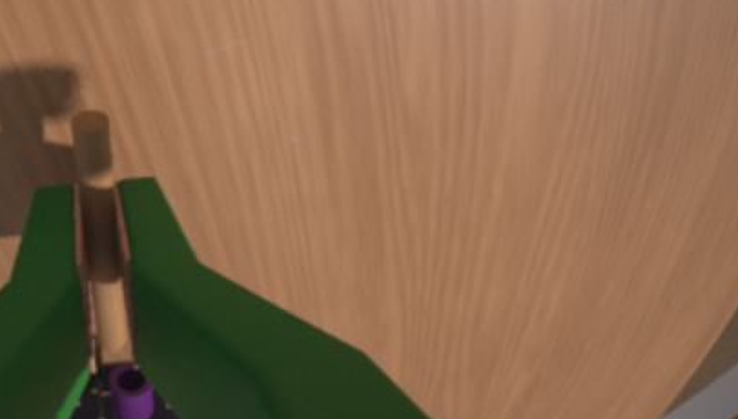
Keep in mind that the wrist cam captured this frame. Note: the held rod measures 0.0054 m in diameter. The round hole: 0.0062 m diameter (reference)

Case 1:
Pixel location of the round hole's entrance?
(130, 379)
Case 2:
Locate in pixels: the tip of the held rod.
(112, 349)
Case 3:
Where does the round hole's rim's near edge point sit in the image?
(132, 391)
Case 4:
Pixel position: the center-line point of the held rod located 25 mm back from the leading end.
(103, 265)
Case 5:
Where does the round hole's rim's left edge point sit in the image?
(116, 380)
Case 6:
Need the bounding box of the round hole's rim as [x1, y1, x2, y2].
[116, 367, 145, 391]
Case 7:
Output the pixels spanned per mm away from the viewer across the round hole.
3.9
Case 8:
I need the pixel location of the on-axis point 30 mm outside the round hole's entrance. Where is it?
(124, 289)
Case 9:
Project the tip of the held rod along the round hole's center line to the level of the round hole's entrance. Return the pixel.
(115, 379)
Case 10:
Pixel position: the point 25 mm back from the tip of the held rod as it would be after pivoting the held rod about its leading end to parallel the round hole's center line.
(103, 265)
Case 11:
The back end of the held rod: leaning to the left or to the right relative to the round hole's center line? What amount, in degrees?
0°
